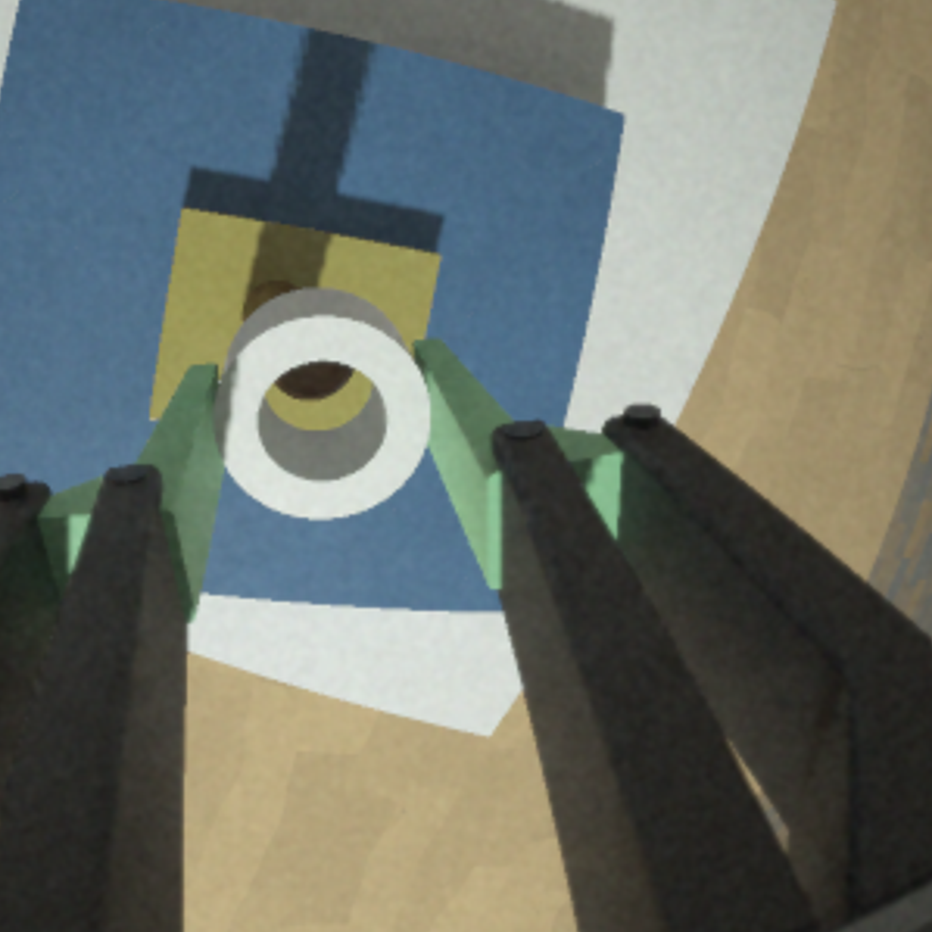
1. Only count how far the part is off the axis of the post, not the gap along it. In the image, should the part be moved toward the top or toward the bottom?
Top
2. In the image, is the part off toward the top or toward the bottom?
Bottom
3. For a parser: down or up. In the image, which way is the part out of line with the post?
down
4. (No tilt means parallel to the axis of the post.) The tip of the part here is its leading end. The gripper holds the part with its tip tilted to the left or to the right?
The tip is tilted to the right.
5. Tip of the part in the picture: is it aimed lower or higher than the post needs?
higher
